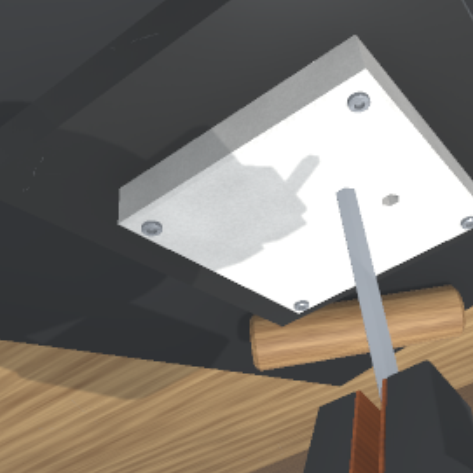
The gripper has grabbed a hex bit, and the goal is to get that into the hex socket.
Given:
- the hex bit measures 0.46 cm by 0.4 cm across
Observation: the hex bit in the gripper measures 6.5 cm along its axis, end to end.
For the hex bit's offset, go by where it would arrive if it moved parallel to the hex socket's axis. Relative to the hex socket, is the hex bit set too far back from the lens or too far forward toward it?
Too far forward toward the lens, 30 mm.
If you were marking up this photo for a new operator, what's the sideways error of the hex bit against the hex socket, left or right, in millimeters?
Left, 10 mm
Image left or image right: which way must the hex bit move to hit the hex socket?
Image right
